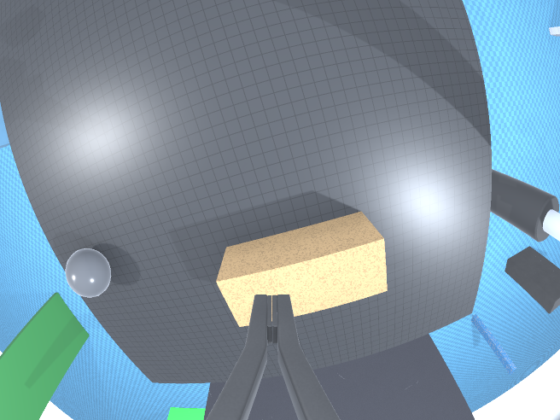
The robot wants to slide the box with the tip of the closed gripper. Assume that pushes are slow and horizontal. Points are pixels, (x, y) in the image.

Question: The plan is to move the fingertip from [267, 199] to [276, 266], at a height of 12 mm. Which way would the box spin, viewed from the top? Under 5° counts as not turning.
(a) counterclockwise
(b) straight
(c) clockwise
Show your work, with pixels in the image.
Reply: In the image, it goes mostly down.
The center of mass is at [303, 269]. Projected to the push's height, it's at [301, 258].
The push's line passes left of the center of mass.
Pushing down, left of the center of mass, turns it counterclockwise.
Answer: a
